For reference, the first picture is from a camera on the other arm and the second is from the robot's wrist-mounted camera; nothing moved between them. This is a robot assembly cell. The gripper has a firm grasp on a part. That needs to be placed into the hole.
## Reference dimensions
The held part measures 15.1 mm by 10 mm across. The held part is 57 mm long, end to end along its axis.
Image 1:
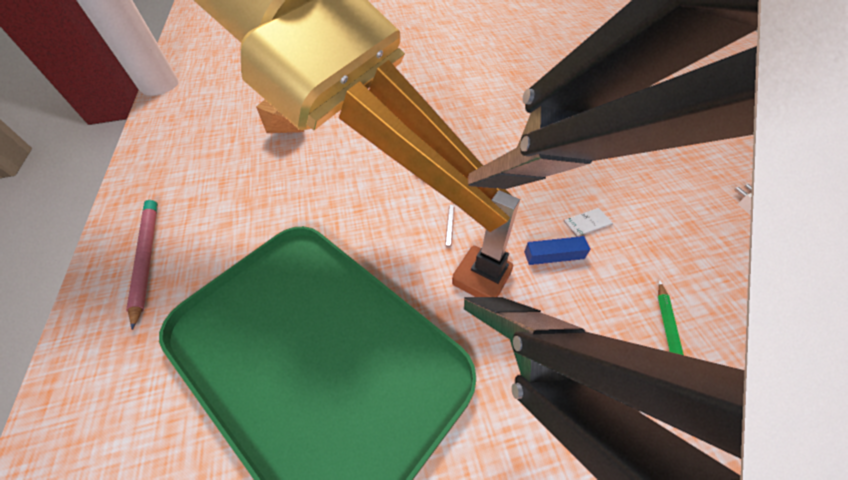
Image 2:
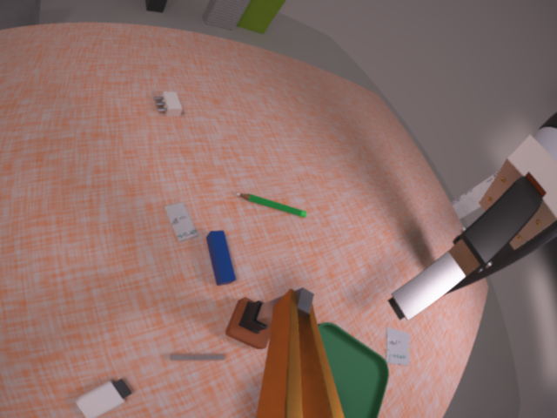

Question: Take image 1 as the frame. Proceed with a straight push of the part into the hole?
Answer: Yes. It's lined up and straight, so slide it straight in.
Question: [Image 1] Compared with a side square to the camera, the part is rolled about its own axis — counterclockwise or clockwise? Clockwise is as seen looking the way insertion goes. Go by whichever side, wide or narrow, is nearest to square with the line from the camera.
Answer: clockwise
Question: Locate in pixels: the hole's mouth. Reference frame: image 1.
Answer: [493, 254]
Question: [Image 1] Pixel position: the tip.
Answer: [493, 251]
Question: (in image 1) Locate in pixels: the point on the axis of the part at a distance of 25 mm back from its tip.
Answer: [498, 231]
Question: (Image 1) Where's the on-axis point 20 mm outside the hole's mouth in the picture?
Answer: [497, 238]
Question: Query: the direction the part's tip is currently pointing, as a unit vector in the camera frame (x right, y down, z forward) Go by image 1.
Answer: [0.01, 0.60, 0.80]
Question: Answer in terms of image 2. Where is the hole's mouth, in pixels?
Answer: [262, 314]
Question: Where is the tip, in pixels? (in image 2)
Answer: [264, 314]
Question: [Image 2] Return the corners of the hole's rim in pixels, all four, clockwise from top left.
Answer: [259, 302], [271, 308], [265, 326], [253, 320]
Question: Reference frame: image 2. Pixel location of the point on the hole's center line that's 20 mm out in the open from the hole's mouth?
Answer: [274, 310]
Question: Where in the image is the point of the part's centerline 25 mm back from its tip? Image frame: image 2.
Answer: [280, 309]
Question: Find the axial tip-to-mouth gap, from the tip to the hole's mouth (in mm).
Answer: 3
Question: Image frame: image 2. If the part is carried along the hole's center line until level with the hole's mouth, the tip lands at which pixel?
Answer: [262, 315]
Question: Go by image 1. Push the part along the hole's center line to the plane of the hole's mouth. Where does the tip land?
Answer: [492, 254]
